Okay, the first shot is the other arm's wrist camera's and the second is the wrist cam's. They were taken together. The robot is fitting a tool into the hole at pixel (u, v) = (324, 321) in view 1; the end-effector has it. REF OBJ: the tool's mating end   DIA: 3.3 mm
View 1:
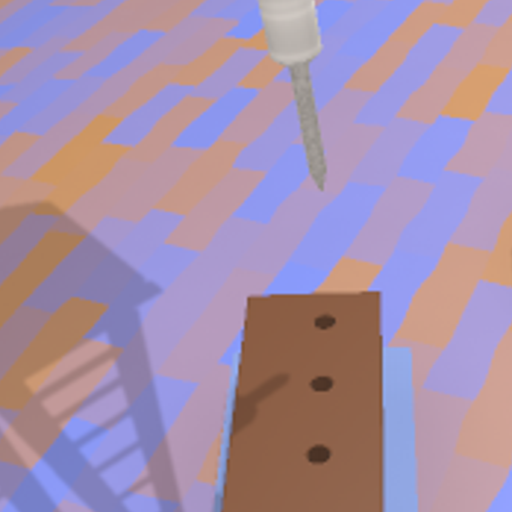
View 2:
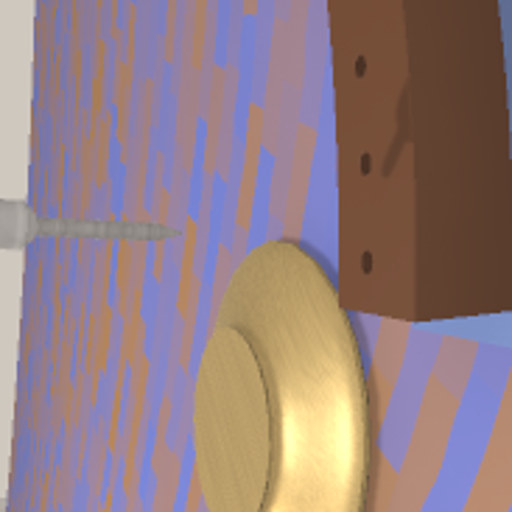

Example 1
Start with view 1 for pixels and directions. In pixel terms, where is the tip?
(321, 190)
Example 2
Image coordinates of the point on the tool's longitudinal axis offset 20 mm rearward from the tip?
(304, 100)
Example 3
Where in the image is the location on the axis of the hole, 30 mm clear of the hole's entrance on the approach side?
(315, 206)
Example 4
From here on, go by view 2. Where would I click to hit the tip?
(181, 233)
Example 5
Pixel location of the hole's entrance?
(366, 262)
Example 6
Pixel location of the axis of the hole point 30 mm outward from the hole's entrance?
(226, 269)
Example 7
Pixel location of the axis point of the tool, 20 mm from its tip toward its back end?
(77, 228)
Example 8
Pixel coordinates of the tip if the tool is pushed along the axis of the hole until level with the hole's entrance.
(361, 226)
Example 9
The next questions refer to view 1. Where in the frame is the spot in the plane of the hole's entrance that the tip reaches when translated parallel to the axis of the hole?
(333, 342)
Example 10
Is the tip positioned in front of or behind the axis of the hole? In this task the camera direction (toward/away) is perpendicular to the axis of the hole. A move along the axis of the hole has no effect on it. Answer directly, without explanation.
In front
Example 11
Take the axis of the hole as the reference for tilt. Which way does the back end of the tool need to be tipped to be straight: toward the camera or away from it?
The back end needs to be tipped away from the camera.
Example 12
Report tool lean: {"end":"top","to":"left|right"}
{"end":"top","to":"left"}
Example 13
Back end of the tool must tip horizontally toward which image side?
Right
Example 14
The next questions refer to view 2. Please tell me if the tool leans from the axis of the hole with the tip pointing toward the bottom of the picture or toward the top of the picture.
Down
